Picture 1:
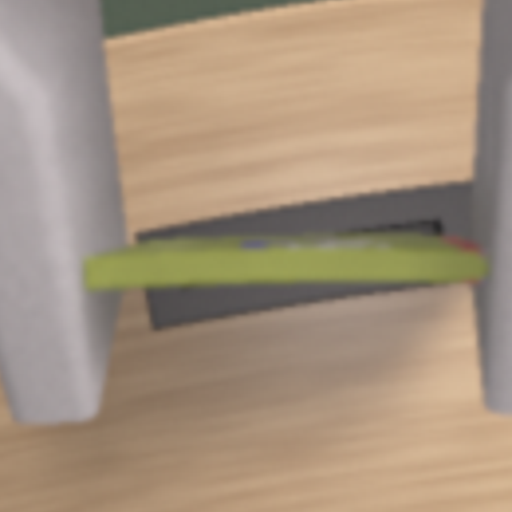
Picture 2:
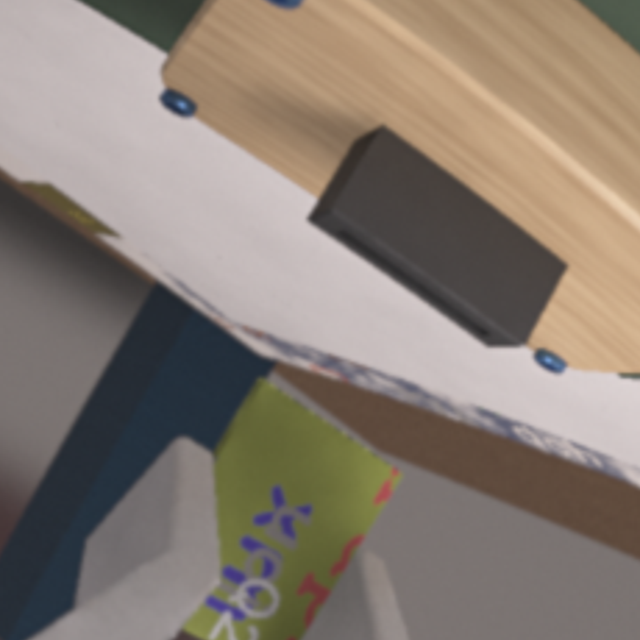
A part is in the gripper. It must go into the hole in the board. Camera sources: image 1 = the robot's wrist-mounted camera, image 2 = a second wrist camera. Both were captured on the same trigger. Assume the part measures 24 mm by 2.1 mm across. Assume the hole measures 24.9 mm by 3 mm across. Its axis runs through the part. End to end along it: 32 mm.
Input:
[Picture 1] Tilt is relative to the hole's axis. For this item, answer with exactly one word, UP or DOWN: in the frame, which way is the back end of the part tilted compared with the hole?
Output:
DOWN
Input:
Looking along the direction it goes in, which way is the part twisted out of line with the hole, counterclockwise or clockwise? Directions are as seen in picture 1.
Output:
It's twisted 8.6° clockwise out of line.
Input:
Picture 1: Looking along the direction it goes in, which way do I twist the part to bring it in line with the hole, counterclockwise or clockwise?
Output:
Twist it 8.6° counterclockwise.
